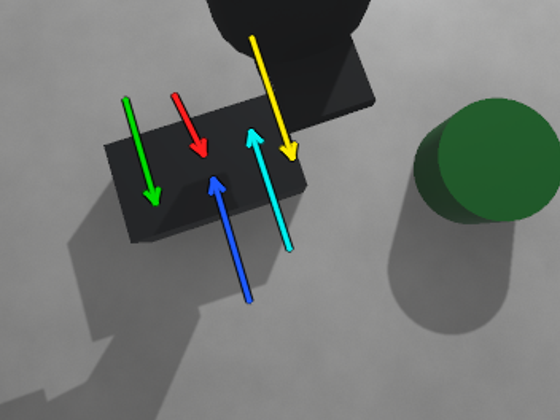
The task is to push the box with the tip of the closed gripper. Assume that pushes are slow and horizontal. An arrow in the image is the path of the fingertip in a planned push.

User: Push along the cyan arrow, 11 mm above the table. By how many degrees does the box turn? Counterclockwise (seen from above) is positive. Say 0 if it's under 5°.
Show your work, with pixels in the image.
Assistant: The push goes from (289, 249) to (251, 131).
In the image, it goes mostly up.
The center of mass is at (210, 170).
The push's line passes right of the center of mass.
Pushing up, right of the center of mass, turns it counterclockwise.
Answer: 50
